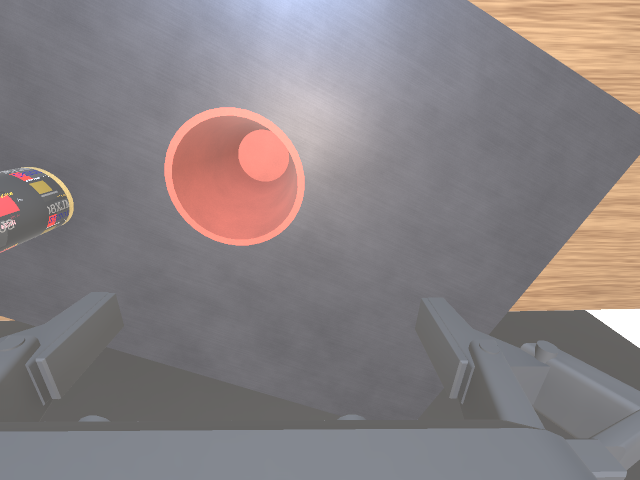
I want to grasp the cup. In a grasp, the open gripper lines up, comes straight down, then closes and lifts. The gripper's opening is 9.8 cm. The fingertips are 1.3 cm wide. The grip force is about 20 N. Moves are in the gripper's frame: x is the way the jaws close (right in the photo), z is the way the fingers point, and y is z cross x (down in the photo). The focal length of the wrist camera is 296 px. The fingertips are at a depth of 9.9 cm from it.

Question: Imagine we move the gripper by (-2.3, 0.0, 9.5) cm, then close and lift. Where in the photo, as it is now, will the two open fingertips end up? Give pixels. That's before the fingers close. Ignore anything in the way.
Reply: (172, 216) and (331, 221)

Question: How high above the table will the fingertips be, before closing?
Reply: 8.0 cm

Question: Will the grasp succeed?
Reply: No.
